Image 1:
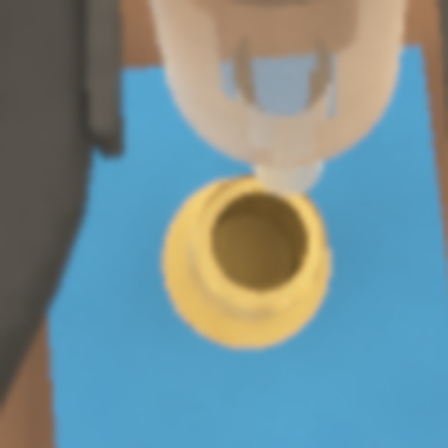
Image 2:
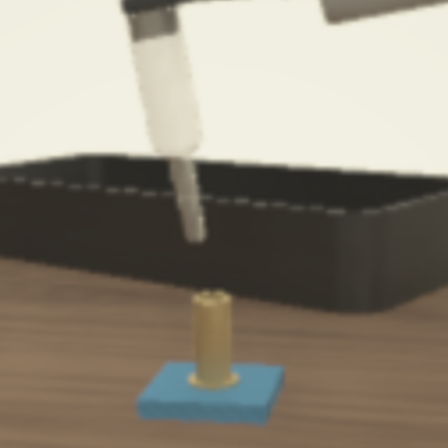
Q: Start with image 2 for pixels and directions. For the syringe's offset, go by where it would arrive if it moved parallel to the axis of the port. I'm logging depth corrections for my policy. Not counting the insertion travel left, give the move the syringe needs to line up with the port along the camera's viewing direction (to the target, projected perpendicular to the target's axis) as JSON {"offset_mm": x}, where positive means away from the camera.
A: {"offset_mm": -2}
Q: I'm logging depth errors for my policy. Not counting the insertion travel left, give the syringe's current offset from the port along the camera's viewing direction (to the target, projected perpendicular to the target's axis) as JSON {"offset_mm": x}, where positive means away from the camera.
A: {"offset_mm": 2}
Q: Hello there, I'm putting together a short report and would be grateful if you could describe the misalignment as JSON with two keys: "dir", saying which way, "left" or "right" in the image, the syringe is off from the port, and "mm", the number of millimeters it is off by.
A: {"dir": "left", "mm": 4}
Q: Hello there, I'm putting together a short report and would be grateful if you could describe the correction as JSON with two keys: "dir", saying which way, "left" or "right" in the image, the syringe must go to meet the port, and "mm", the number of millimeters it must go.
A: {"dir": "right", "mm": 4}
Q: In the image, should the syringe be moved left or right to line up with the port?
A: Right
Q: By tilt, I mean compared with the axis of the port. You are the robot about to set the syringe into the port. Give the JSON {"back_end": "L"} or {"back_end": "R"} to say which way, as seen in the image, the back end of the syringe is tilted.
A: {"back_end": "L"}
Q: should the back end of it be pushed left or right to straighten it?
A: right
